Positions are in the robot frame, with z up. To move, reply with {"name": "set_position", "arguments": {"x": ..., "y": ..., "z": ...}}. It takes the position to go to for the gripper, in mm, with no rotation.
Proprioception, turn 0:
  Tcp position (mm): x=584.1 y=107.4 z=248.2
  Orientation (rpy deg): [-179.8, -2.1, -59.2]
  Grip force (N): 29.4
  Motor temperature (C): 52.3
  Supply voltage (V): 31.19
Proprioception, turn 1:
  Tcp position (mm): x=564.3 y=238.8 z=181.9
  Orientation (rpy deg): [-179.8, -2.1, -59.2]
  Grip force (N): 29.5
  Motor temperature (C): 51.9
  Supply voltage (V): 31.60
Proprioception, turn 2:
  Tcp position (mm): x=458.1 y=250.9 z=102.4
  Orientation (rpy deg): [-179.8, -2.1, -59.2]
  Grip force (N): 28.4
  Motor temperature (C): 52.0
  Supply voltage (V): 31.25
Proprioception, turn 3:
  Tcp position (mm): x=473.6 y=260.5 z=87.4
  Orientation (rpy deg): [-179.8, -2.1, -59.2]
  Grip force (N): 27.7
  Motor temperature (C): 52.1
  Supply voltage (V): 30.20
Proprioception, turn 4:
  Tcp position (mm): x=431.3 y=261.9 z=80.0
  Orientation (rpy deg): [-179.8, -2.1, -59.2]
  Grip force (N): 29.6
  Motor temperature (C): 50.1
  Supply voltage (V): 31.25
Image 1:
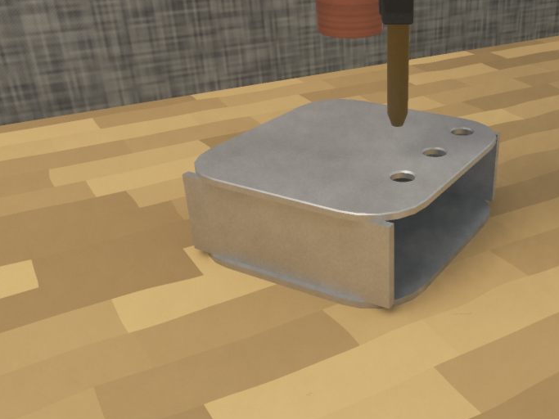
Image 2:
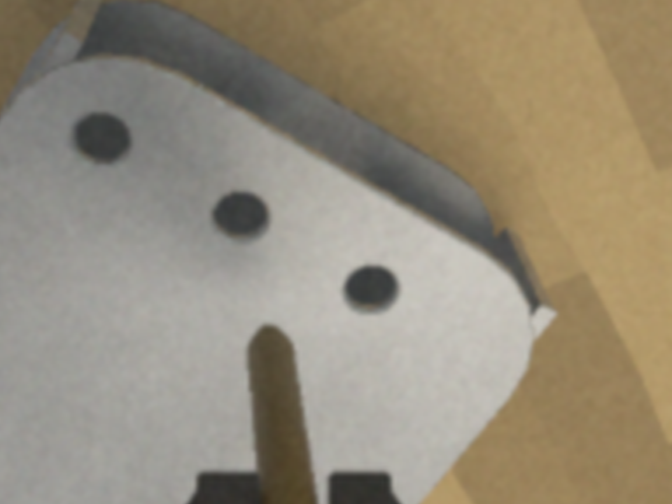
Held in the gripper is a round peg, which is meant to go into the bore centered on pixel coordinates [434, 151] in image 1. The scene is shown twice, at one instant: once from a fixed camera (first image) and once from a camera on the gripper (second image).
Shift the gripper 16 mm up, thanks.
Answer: {"name": "set_position", "arguments": {"x": 431.3, "y": 261.9, "z": 96.0}}

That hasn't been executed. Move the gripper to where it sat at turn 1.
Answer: {"name": "set_position", "arguments": {"x": 564.3, "y": 238.8, "z": 181.9}}

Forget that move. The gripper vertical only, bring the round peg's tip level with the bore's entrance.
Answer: {"name": "set_position", "arguments": {"x": 431.3, "y": 261.9, "z": 68.3}}
